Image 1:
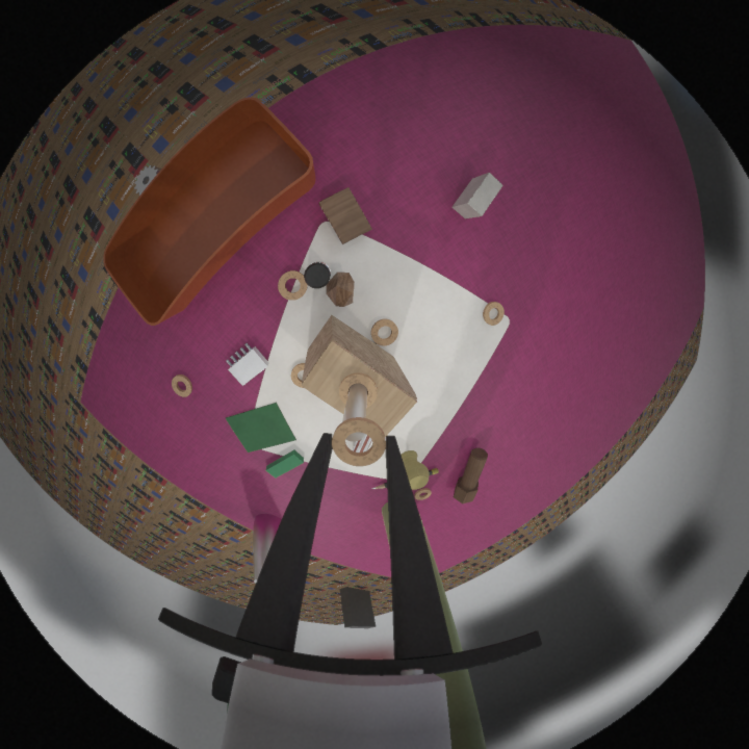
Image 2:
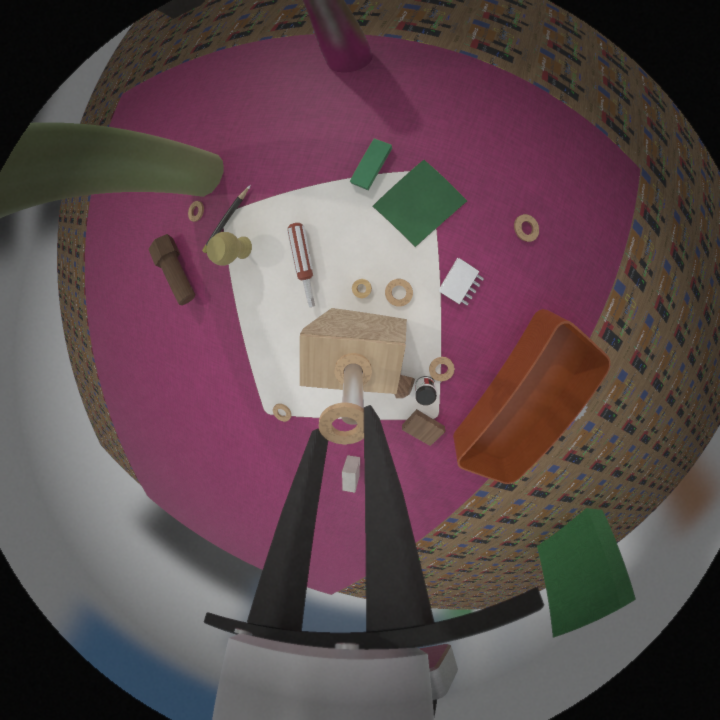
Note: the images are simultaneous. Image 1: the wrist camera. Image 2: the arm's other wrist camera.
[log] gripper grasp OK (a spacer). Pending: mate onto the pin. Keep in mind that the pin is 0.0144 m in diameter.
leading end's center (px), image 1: (359, 440)
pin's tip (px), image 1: (352, 431)
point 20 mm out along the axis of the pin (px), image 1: (349, 451)
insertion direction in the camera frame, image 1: [0.00, -0.34, 0.94]
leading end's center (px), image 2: (344, 421)
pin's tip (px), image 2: (352, 415)
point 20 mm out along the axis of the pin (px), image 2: (352, 437)
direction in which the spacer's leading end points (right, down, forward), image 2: [-0.05, -0.48, 0.87]
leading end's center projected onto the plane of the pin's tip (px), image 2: (344, 415)
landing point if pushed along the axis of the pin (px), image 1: (359, 435)

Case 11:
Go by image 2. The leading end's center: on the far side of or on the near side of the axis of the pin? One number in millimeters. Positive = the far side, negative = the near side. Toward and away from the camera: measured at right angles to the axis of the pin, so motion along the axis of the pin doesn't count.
0.3

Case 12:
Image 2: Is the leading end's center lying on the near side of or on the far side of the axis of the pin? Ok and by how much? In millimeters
far side, 0.3 mm

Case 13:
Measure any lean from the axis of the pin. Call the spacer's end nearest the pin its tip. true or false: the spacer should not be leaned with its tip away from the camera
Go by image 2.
false

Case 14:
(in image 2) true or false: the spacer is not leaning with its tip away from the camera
true

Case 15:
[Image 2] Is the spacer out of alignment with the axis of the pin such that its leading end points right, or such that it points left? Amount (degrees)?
left, 2 degrees

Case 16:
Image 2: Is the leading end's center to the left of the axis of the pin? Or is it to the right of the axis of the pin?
left
